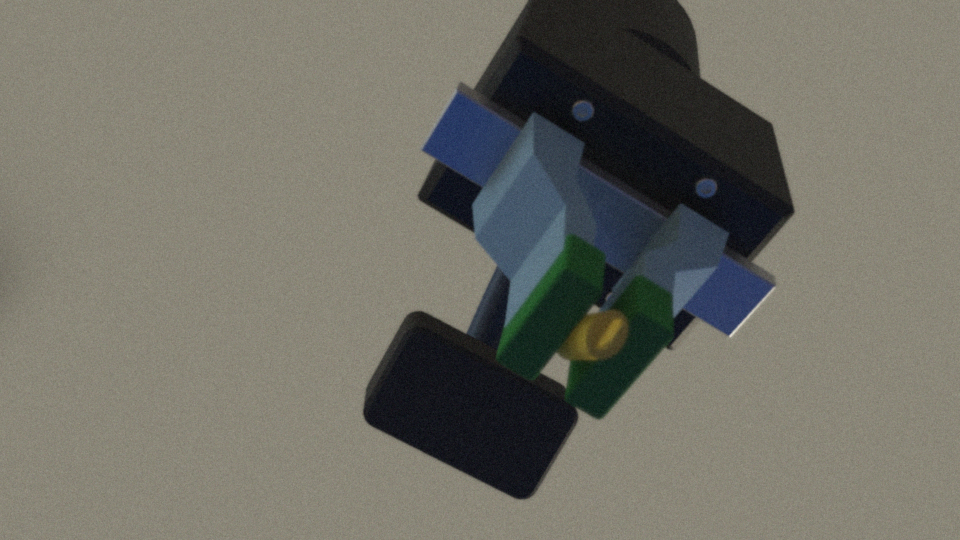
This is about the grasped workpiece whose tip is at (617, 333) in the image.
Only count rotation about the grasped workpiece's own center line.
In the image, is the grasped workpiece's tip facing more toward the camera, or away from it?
Toward

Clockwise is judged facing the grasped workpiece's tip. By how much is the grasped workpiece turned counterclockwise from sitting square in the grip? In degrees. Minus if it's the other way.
-5

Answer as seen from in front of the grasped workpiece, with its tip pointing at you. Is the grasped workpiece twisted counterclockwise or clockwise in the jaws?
Clockwise

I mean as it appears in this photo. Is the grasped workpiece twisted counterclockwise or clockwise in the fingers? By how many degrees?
5° clockwise
